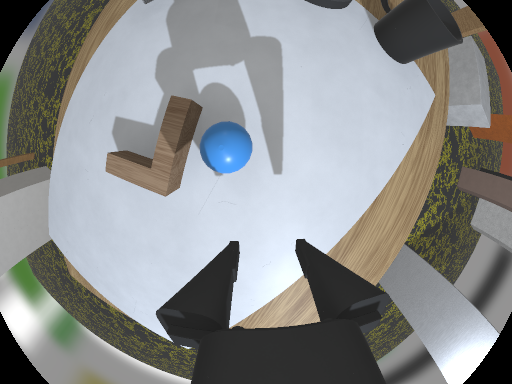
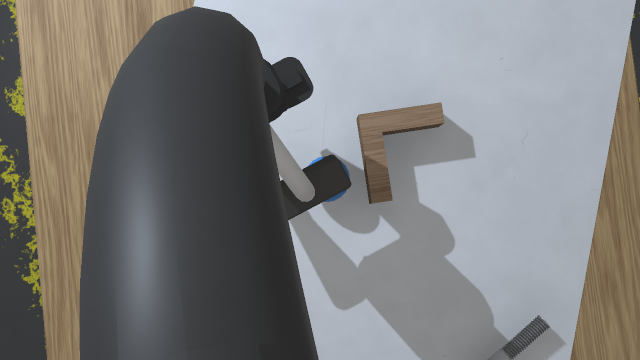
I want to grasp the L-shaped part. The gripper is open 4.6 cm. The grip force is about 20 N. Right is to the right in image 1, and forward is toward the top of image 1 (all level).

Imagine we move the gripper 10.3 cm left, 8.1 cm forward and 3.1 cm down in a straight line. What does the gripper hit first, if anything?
The L-shaped part
